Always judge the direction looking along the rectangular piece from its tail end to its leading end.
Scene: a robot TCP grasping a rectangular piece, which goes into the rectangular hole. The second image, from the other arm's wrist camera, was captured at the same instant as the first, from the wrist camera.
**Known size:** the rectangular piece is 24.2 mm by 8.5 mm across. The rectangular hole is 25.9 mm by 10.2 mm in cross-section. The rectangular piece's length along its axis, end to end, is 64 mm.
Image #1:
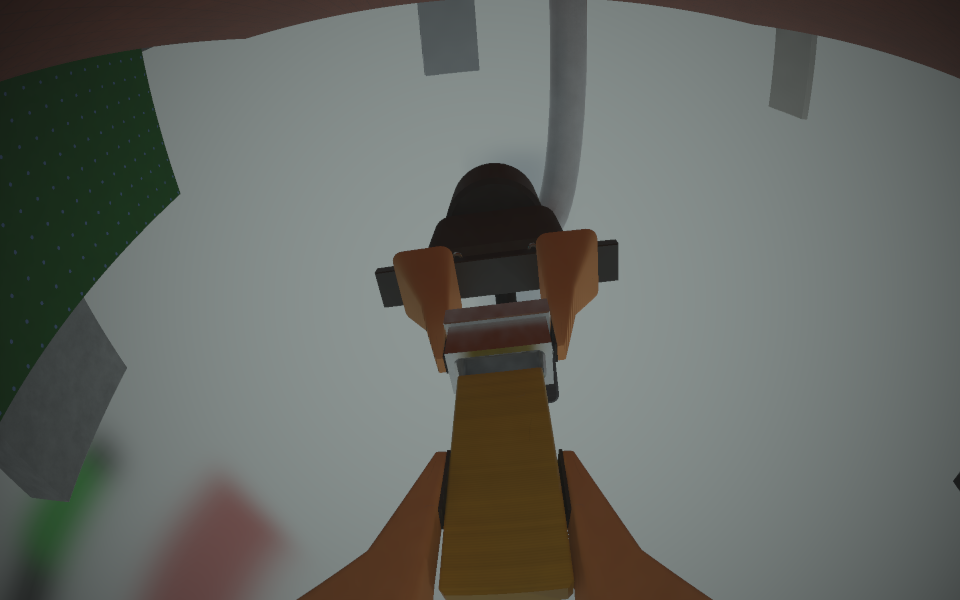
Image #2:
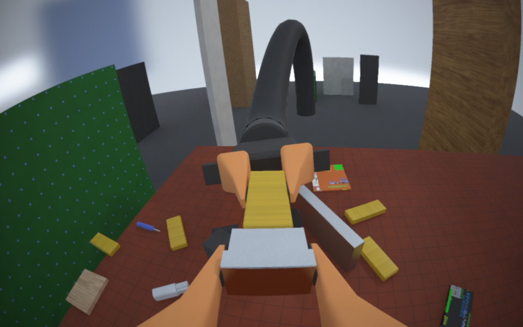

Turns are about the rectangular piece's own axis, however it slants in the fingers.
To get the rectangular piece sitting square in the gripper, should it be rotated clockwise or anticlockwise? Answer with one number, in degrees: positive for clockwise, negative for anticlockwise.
6
